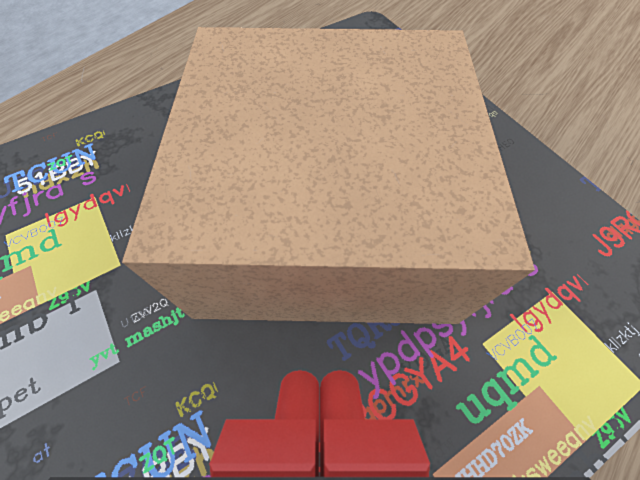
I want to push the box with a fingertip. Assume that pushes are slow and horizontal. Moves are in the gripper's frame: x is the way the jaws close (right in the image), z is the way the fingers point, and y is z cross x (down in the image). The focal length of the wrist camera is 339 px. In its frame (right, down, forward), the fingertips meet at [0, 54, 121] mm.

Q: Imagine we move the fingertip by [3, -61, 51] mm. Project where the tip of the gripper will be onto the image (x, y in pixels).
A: [326, 206]

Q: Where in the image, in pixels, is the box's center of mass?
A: [327, 174]

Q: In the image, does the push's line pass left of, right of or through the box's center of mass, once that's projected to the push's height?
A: Through it

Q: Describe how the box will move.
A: It slides along with almost no turn.

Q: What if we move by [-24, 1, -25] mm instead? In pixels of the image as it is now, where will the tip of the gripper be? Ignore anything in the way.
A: [235, 451]

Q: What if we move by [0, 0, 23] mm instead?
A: [319, 357]
